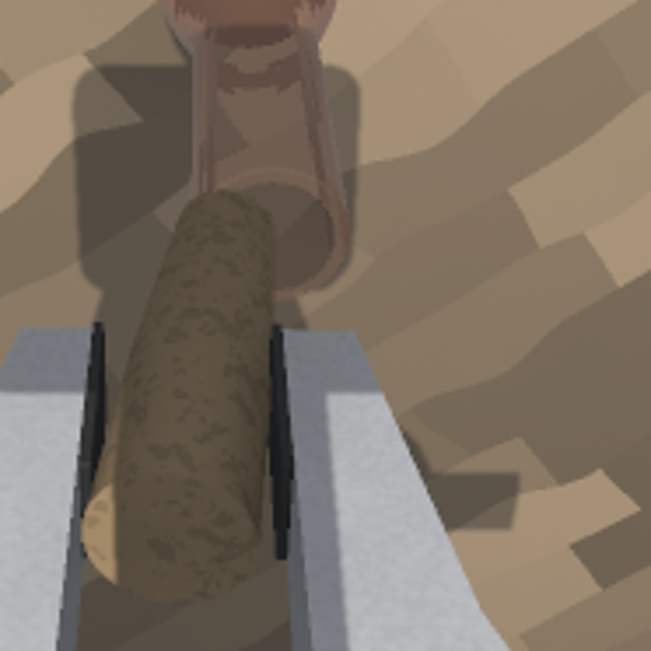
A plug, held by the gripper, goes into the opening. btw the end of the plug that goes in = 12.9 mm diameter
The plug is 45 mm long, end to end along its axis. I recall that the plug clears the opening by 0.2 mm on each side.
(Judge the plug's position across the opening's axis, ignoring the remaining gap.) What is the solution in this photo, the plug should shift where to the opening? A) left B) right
B

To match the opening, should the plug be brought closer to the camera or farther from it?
Farther

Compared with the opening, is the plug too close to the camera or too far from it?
Too close

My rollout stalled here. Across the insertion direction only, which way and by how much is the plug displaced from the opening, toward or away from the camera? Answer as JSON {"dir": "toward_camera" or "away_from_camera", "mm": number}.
{"dir": "toward_camera", "mm": 1.5}

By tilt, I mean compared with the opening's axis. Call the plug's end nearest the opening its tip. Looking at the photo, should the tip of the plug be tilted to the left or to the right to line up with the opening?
To the left.
